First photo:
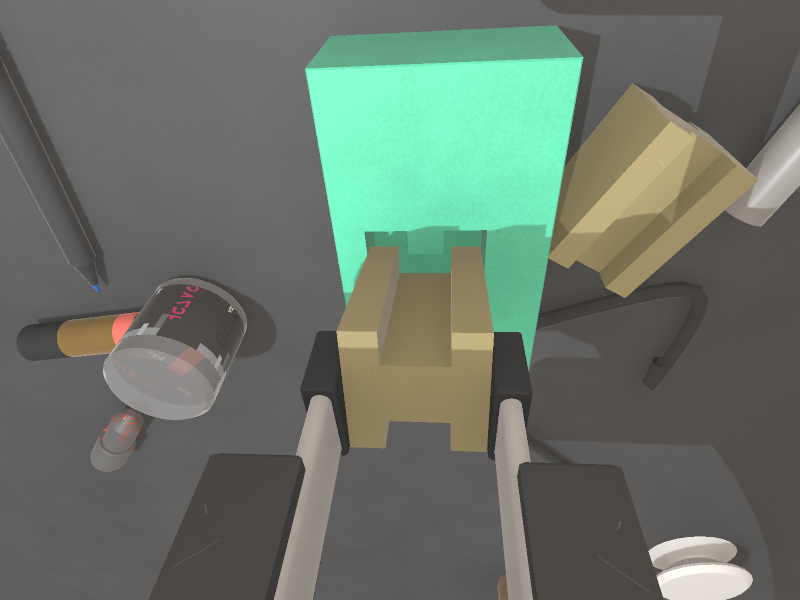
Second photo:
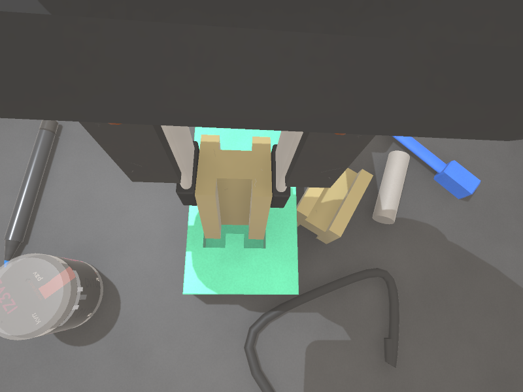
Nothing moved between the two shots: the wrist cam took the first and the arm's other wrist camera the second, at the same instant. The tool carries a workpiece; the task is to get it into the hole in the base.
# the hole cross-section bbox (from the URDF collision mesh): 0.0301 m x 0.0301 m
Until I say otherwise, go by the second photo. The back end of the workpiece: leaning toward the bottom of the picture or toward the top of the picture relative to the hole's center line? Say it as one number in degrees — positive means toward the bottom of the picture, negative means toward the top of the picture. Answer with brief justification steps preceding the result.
Tip at (235, 212)
30 mm back along its center line: (235, 178)
If it were straight, that would be at (235, 194)
The difference has a component of 16.5 px toward the top of the picture
At about 2.47 px/mm, that's 16.5 / 2.47 = 6.7 mm
Its back end leans asin(6.7 / 30) = 13° that way, so its tip points toward the bottom of the picture
=> -13

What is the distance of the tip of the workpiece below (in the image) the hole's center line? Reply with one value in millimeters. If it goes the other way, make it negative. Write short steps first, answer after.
Tip at (235, 212), hole at (235, 217)
Gap along the axis ≈ 7.4 mm
Pushed straight in, it lands at (235, 216)
Its miss has a component of 1.2 px toward the top of the picture
Scale that way ≈ 1.98 px/mm
Offset = 1.2 / 1.98 = 0.6 mm
=> -0.6
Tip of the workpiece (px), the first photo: (425, 295)
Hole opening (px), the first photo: (426, 279)
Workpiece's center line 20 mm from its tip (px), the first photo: (421, 337)
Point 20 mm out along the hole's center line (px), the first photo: (424, 332)
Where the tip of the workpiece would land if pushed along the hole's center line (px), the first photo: (426, 277)
